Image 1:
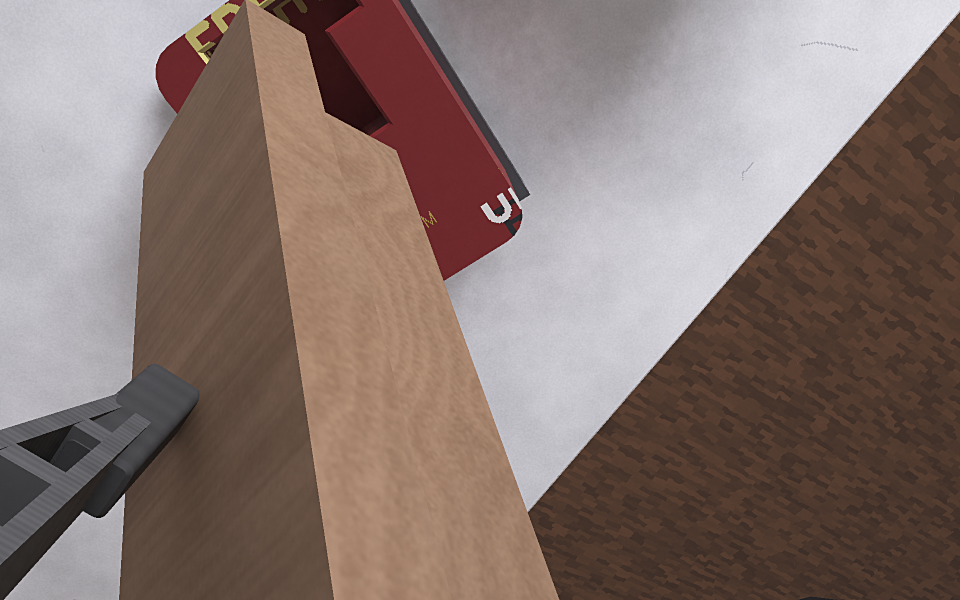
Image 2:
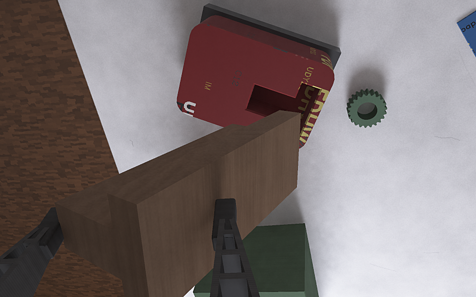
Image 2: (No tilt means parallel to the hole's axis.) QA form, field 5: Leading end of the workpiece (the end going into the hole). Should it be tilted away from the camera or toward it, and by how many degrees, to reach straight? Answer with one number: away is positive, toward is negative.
-5°

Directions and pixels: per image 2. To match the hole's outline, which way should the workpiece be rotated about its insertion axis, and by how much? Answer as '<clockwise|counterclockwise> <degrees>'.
clockwise 20

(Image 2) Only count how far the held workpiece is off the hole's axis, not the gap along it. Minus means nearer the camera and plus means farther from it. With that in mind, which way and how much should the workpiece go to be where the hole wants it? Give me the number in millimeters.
+1.2 mm

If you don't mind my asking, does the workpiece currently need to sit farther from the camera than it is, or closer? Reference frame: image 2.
farther

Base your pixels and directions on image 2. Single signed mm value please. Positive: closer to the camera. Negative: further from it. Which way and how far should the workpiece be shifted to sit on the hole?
-1.2

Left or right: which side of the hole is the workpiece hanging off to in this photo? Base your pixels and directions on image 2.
left

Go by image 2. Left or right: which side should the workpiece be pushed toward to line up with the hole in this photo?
right

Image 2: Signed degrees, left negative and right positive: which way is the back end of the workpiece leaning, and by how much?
-24°

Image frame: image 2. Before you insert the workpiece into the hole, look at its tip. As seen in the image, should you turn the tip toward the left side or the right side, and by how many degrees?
The left side, 24 degrees

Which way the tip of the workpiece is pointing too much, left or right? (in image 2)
It points too much to the right.
